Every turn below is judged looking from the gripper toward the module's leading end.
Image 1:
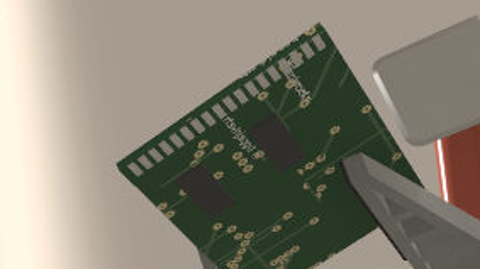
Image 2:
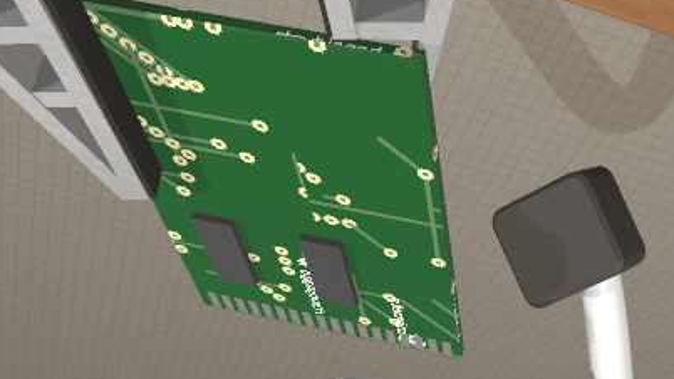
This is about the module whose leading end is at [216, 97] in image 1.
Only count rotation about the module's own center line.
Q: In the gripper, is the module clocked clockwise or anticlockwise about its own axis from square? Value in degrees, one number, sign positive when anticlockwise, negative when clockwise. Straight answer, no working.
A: -14.0
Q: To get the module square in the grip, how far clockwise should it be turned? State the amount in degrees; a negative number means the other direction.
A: -14.0
